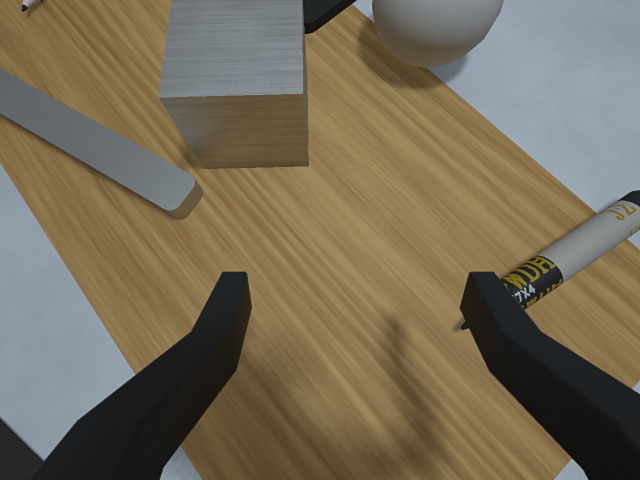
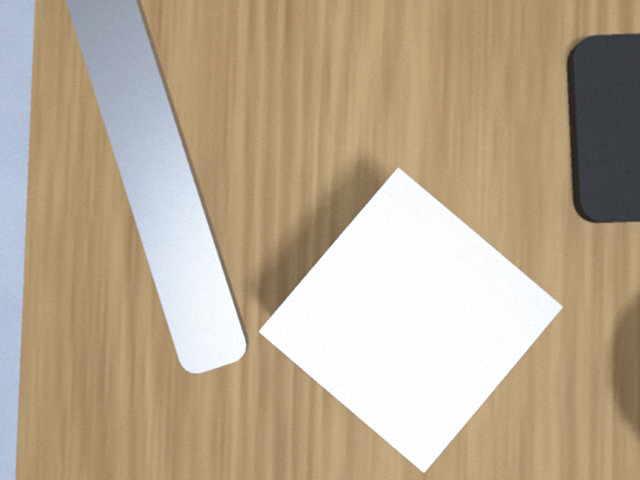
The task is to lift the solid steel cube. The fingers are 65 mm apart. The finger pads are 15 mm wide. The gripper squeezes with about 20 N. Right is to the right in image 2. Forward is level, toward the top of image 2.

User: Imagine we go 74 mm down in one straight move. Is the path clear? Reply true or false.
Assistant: false
